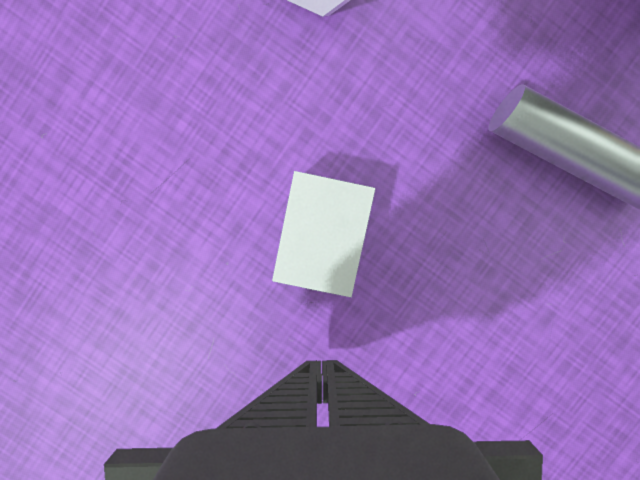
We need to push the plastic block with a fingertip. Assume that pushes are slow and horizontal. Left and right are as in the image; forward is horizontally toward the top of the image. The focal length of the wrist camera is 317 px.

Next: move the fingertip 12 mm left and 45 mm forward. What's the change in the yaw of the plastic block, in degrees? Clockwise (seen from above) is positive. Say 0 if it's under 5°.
7

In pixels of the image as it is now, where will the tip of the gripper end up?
(292, 268)

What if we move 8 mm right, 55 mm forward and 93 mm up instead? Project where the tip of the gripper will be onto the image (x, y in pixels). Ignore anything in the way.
(393, 300)

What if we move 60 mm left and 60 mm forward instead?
(180, 232)
